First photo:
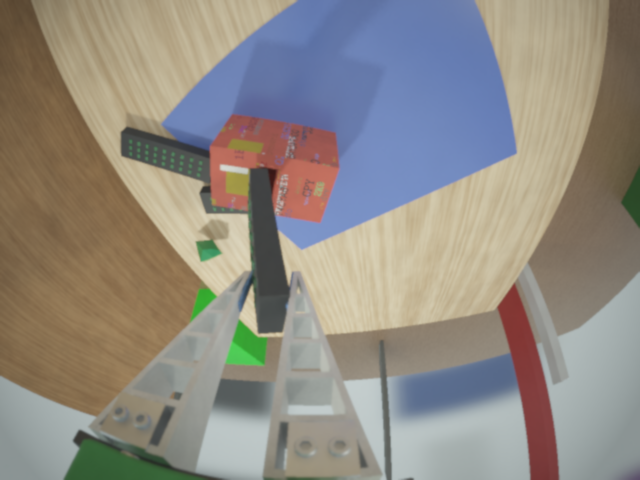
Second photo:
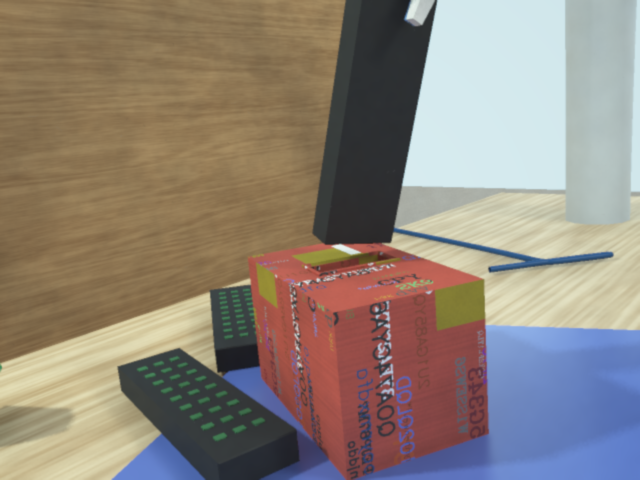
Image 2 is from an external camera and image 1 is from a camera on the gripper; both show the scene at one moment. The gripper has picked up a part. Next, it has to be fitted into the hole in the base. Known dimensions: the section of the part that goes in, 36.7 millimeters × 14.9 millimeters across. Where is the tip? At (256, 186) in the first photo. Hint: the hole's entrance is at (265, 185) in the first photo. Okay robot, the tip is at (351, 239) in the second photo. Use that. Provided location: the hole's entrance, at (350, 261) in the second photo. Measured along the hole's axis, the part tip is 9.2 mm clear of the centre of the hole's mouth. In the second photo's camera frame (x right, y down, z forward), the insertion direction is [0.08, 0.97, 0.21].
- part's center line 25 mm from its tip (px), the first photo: (258, 202)
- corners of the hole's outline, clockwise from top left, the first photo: (258, 167), (276, 170), (271, 202), (255, 199)
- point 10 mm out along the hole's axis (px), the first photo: (263, 192)
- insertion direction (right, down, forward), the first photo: [0.02, -0.75, 0.67]
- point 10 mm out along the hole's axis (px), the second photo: (349, 240)
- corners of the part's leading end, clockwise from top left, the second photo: (313, 234), (376, 233), (389, 243), (325, 245)
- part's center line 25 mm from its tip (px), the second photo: (359, 190)
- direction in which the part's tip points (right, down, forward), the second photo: [-0.14, 0.93, 0.33]
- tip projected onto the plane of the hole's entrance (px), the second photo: (353, 257)
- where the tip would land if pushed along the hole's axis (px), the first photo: (258, 180)
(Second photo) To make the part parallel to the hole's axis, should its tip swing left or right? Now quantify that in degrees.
13.0 degrees right
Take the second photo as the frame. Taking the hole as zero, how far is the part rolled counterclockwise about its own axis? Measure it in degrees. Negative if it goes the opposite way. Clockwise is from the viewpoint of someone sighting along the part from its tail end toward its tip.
+1.4
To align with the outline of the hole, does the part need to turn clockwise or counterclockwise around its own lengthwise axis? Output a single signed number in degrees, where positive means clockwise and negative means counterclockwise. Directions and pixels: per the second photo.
+1.4
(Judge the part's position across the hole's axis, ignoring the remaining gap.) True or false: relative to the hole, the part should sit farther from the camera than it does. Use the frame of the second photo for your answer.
False
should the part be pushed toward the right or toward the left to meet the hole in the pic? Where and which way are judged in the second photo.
toward the left
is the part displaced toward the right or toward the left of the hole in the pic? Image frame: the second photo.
toward the right
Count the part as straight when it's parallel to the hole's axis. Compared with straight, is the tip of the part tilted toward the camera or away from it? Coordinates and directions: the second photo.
The tip is tilted 7.3° away from the camera.
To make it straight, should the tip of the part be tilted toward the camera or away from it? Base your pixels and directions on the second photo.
The tip should be tilted 7.3° toward the camera.
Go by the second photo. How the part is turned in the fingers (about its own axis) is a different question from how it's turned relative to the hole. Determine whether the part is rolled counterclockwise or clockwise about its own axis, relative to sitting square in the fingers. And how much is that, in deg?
10.9 degrees clockwise
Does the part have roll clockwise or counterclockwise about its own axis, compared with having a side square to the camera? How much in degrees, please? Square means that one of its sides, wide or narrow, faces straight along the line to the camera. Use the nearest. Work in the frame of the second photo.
30.2 degrees counterclockwise
